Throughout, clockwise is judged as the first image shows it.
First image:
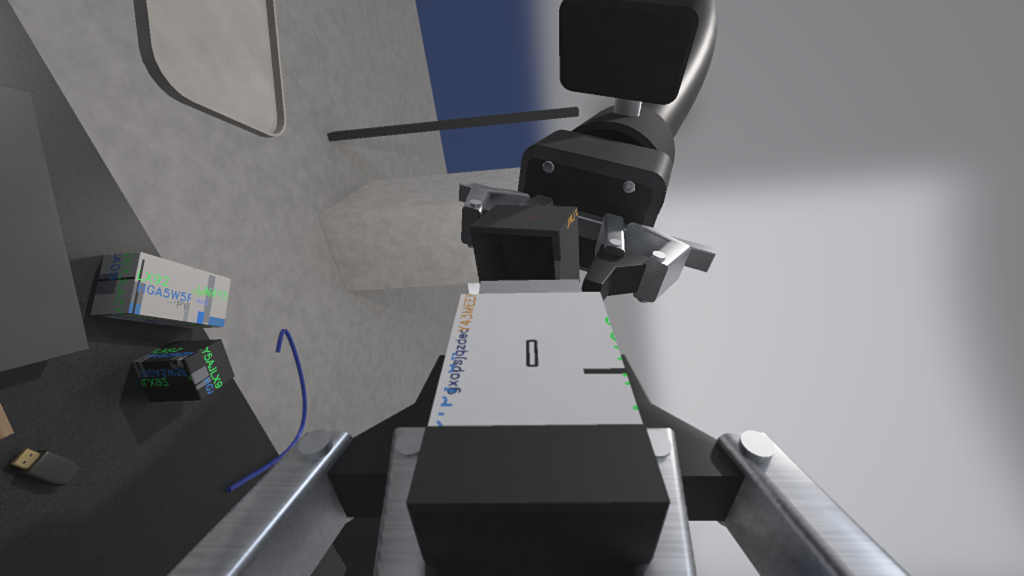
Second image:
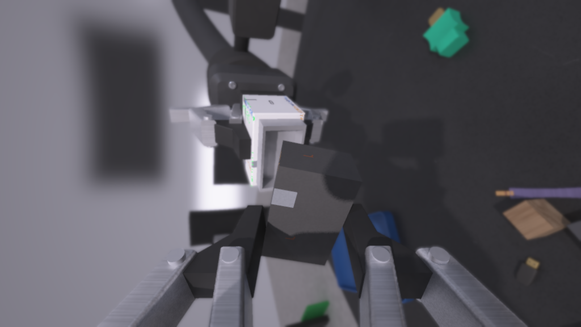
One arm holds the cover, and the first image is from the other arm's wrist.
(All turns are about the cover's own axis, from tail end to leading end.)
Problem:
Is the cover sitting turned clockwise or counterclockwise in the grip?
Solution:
Counterclockwise
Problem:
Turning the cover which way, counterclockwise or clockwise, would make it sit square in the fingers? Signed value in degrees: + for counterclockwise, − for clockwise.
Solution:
-14
